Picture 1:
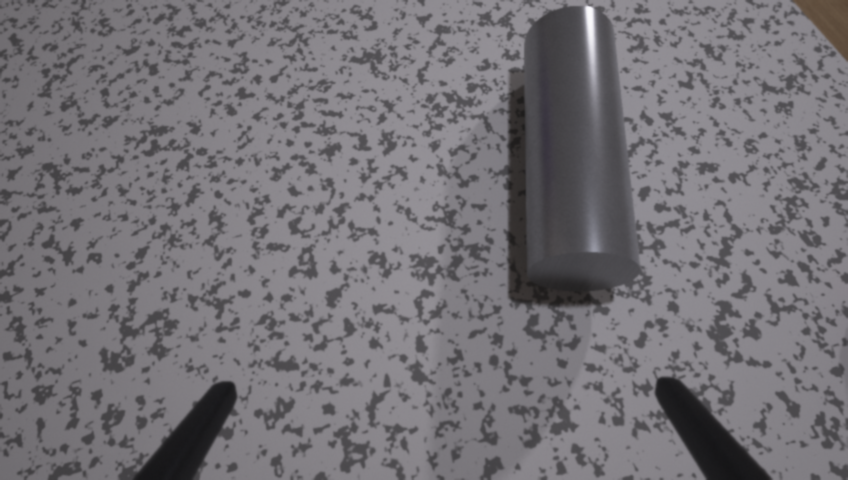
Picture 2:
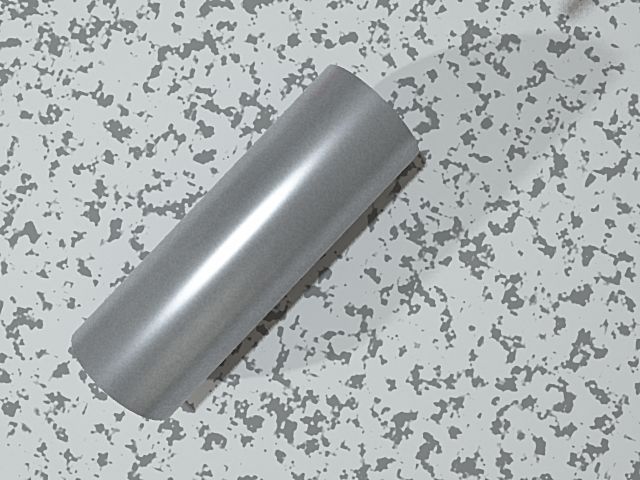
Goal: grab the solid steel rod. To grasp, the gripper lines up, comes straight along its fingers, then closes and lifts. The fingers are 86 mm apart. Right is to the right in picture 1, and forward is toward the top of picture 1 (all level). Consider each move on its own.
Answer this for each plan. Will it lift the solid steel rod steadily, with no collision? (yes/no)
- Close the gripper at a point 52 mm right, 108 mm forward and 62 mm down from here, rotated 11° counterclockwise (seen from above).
no
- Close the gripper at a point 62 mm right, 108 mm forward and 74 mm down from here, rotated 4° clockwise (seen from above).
yes
